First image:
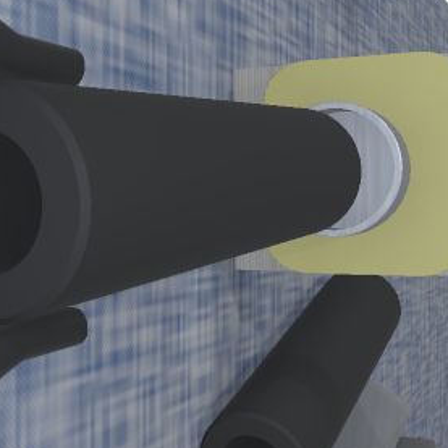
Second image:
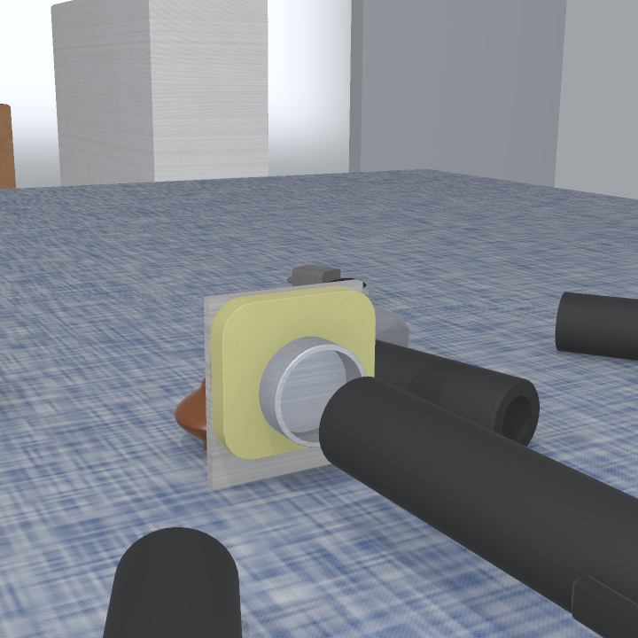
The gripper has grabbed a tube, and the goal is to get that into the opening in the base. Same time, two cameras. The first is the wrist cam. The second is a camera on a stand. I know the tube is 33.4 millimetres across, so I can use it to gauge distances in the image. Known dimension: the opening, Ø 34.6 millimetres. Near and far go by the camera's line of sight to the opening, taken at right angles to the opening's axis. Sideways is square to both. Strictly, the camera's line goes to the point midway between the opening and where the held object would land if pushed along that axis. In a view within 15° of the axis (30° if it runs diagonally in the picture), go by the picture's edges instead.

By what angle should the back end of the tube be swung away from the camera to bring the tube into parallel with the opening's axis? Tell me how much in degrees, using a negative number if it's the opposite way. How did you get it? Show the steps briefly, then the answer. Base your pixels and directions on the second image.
If it were straight, the tube would be seen about 38° from end-on
It's seen about 41° from end-on
Its back end leans 41 - 38 = 3° away from the camera, so its tip points towards the camera
Answer: -3

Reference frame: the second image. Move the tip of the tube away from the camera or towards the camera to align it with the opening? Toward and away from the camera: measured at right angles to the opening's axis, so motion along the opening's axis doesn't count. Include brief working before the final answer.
The second image: tip at [359, 423], opening at [322, 396]
The first image: tip at [298, 171], opening at [332, 169]
Let g be the gap along the axis, d the offset away from the second image's camera, and s the offset downward in the second image
s ≈ 2.0 mm
In the second image it looks 15.4 mm out along the axis: 0.58 g + 0.81 d = 15.4
In the first image it looks 1.4 mm across the axis (down is positive): 0.89 d - 0.46 s = 1.4
Solving: g = 22.9 mm, d = 2.6 mm
Answer: towards
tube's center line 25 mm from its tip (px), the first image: [265, 175]
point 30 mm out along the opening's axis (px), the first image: [301, 166]
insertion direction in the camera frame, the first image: [0.46, -0.02, 0.89]
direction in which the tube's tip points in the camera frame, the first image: [0.48, -0.07, 0.88]
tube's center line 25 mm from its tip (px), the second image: [405, 448]
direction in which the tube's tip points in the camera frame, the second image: [-0.54, -0.23, 0.81]
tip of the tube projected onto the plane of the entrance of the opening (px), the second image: [325, 404]
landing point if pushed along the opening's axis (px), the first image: [321, 173]

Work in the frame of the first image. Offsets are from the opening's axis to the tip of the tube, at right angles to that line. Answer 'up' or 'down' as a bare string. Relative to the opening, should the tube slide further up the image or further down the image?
up

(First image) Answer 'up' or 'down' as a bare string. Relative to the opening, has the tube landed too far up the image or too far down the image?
down
